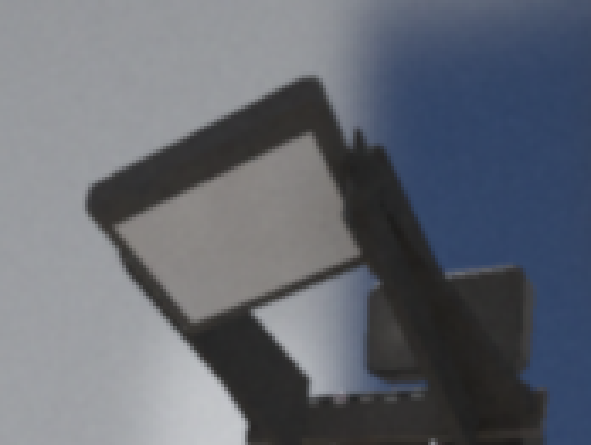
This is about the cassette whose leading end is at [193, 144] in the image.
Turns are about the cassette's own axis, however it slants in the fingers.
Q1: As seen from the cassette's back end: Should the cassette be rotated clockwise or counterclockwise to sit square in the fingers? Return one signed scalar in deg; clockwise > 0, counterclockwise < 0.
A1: -16
